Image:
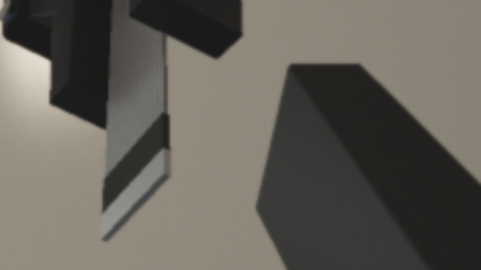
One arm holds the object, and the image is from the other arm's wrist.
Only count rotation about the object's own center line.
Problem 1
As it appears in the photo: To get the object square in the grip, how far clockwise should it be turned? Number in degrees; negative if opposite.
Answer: 5
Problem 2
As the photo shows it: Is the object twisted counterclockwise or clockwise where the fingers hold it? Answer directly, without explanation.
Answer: counterclockwise
